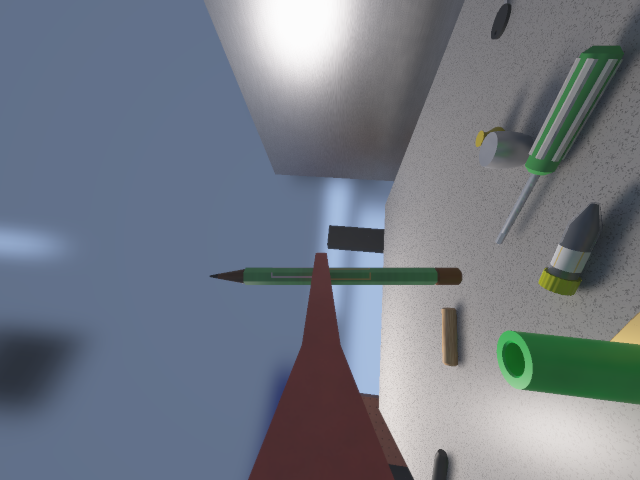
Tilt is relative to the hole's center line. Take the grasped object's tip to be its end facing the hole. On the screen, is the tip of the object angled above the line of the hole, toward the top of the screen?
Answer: Yes
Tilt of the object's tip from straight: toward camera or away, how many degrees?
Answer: Away, 4°
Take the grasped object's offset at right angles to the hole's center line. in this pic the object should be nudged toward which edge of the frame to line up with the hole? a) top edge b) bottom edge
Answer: b
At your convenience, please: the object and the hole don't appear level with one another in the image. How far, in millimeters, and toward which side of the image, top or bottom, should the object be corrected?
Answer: Toward the bottom, 32 mm
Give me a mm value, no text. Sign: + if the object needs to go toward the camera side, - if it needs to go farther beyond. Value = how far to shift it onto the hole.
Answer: 18
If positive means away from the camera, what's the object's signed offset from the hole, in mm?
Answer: +18 mm
